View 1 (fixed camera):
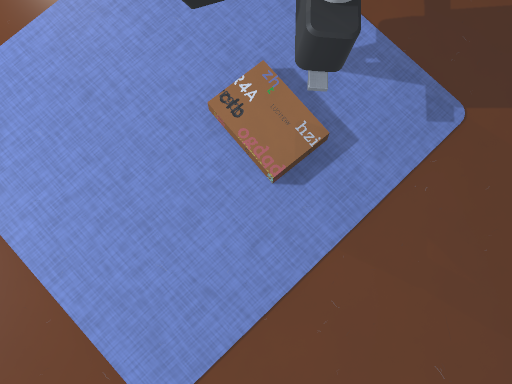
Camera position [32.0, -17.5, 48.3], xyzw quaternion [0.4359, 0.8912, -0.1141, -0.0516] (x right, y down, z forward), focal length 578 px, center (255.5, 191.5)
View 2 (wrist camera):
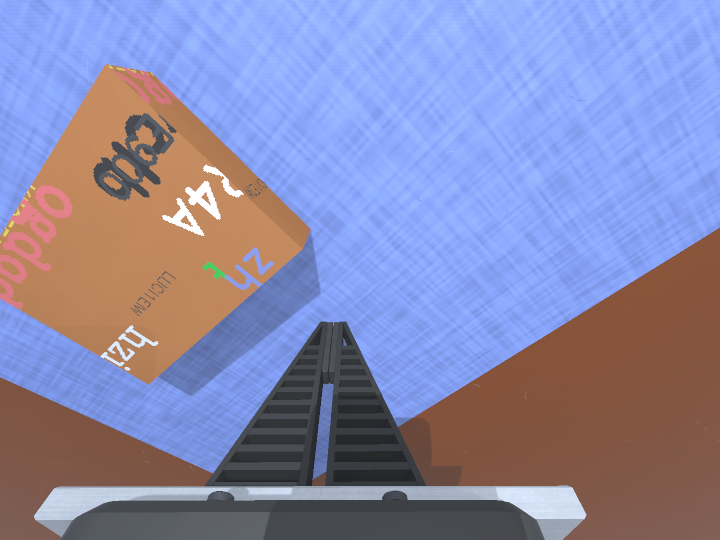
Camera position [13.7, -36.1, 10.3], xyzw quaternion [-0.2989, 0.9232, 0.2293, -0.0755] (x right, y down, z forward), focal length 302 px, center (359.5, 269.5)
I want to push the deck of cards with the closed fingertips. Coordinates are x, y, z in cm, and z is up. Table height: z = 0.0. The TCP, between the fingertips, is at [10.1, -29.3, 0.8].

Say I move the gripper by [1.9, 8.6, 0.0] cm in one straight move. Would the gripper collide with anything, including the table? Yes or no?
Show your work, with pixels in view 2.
Path of the gripper's tip: [333, 328] to [202, 424]
Height above the table: 0.8 cm to 0.8 cm
Nothing is in the way.
Answer: No
